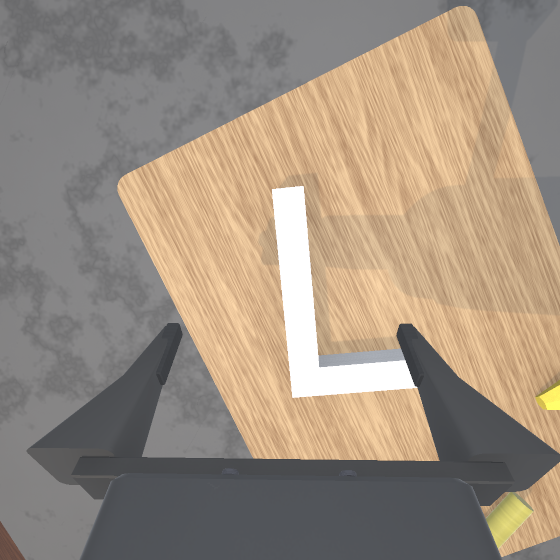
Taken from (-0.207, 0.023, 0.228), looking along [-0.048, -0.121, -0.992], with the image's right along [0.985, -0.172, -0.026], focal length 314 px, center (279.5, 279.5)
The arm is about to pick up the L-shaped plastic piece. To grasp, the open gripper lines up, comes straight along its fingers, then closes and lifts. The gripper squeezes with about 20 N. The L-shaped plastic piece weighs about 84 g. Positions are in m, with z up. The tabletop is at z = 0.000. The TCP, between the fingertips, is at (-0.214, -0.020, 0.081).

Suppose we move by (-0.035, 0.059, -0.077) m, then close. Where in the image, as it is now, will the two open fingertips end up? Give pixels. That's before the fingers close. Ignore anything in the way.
(152, 226) and (299, 225)

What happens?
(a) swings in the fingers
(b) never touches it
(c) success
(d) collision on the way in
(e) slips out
d

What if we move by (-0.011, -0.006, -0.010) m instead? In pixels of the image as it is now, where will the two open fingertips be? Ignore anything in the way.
(170, 338) and (370, 338)

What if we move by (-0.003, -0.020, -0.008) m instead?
(188, 362) and (390, 363)

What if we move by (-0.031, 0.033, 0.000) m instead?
(104, 273) and (322, 273)
